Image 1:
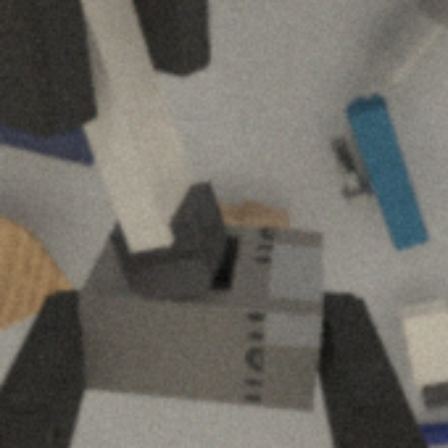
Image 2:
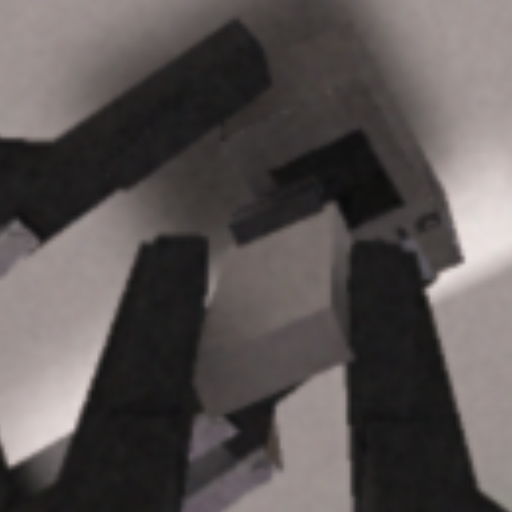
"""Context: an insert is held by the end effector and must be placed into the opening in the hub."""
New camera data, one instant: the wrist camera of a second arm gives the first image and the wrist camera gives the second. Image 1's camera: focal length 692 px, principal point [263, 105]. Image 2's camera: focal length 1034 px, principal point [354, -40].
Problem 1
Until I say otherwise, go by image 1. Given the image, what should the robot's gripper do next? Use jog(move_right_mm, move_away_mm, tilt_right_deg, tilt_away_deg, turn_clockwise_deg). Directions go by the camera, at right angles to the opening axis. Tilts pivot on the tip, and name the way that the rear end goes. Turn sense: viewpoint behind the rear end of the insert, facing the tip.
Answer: jog(0.6, 9.5, 18, -8, -4)
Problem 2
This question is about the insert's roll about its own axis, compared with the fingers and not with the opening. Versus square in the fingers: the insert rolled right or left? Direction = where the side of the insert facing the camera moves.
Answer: Right
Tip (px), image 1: [187, 278]
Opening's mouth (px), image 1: [190, 258]
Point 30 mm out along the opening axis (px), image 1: [191, 123]
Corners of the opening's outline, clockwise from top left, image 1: [157, 230], [239, 237], [228, 289], [137, 281]
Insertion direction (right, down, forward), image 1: [-0.04, 0.92, 0.40]
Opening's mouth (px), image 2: [338, 188]
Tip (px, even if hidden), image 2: [294, 222]
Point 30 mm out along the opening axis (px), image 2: [351, 300]
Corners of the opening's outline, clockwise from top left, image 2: [272, 172], [360, 130], [402, 204], [316, 243]
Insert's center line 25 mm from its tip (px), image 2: [286, 269]
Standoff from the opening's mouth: 2.3 mm
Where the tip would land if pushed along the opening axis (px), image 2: [294, 214]
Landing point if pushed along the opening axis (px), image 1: [187, 288]
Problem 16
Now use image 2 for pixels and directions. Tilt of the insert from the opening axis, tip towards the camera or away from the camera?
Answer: Away
